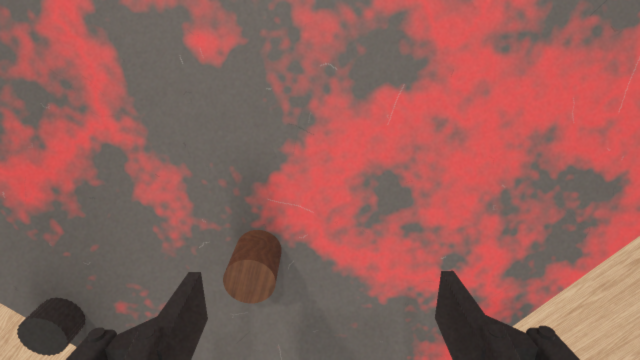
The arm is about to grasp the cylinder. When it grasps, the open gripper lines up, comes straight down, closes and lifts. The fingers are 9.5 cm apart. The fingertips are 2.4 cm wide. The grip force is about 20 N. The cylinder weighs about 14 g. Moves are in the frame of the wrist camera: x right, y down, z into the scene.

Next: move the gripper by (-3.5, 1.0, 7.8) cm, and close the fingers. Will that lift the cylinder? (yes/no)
yes

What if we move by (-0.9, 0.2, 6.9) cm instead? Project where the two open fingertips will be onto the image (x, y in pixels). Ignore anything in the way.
(227, 262) and (385, 262)

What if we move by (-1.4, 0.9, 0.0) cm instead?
(171, 318) and (404, 317)

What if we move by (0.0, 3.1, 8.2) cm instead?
(246, 303) and (395, 302)

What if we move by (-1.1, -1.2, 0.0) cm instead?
(177, 267) and (410, 266)

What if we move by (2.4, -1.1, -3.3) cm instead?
(246, 296) and (547, 295)

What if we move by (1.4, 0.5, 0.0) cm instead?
(239, 308) and (473, 307)

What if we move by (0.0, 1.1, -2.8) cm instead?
(177, 357) and (465, 356)

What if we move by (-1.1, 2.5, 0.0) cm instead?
(177, 356) and (410, 355)
